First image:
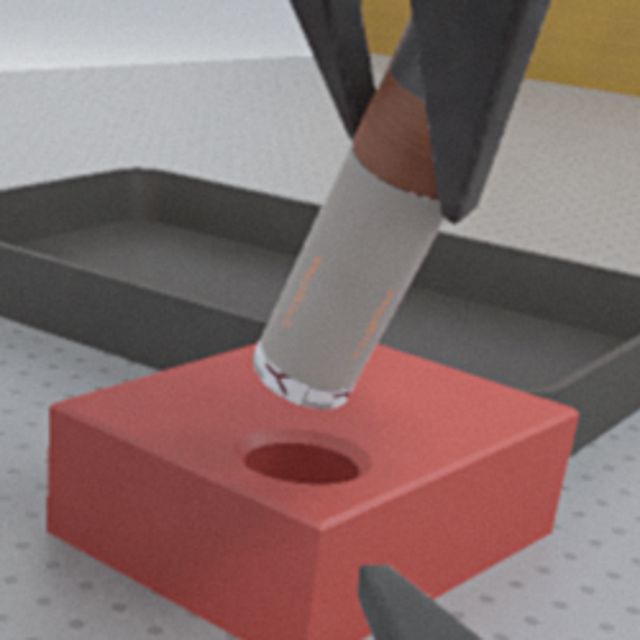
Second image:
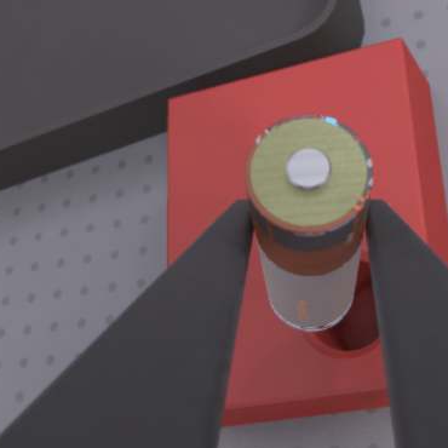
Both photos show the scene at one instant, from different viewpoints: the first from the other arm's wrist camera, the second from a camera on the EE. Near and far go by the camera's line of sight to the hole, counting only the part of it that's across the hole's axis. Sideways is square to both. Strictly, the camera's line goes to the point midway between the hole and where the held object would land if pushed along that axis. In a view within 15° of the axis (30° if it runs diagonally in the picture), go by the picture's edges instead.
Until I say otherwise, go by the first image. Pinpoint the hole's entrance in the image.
(302, 455)
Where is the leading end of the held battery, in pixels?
(300, 376)
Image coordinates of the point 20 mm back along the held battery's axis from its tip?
(346, 284)
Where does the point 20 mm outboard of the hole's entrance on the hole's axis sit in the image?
(315, 350)
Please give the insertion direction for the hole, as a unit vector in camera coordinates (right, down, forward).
[-0.06, 0.90, 0.44]
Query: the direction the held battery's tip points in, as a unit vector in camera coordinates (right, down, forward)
[-0.30, 0.70, 0.65]
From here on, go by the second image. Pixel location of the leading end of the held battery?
(310, 288)
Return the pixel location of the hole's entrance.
(346, 302)
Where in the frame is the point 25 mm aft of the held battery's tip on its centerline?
(310, 254)
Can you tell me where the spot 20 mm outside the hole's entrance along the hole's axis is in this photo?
(312, 281)
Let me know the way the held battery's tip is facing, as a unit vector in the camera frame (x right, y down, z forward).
[0.00, 0.40, 0.92]
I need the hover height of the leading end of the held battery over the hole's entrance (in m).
0.0143 m
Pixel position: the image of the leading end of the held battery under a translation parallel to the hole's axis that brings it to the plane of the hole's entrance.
(334, 303)
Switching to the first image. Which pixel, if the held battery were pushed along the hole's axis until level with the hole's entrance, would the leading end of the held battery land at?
(292, 450)
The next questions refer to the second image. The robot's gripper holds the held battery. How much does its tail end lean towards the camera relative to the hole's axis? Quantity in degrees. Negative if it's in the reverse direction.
18
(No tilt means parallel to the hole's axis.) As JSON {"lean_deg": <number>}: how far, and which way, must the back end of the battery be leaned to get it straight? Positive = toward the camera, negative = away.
{"lean_deg": -18}
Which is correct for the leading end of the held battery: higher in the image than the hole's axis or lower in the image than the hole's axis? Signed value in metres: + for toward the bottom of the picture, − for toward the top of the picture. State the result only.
0.0014
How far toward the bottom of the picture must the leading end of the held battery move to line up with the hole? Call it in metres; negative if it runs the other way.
-0.0014
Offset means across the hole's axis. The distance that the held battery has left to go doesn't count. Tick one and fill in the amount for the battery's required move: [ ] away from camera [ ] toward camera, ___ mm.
Toward camera, 2.3 mm
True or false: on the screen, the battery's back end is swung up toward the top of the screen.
True
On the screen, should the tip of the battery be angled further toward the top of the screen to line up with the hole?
Yes
